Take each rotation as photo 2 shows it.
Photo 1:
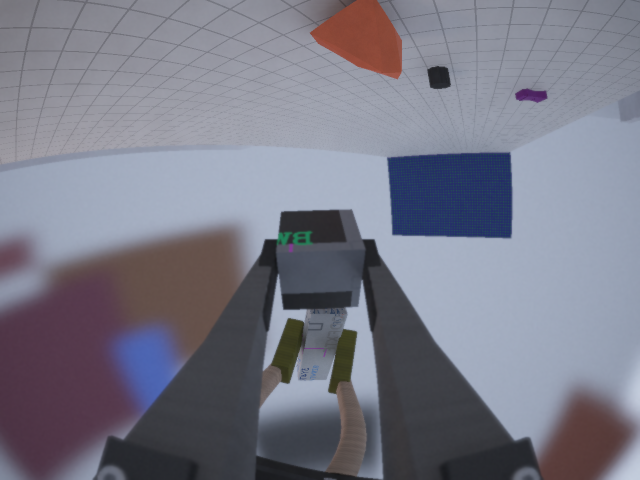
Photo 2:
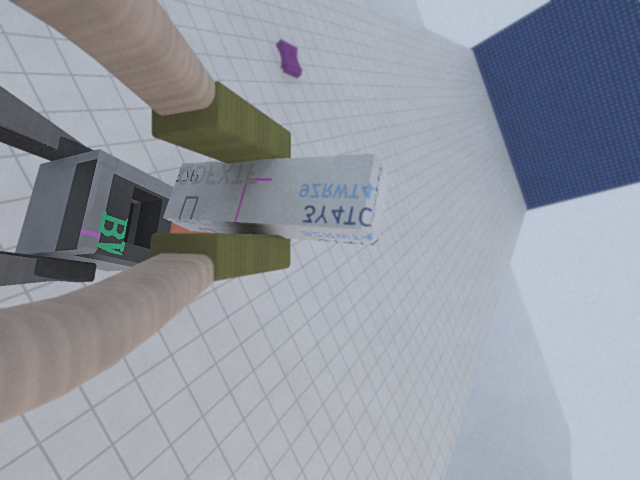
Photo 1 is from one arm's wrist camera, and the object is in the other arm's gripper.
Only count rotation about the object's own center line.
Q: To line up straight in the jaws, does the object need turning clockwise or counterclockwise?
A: counterclockwise

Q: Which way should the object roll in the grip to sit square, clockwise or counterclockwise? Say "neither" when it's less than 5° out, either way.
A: counterclockwise
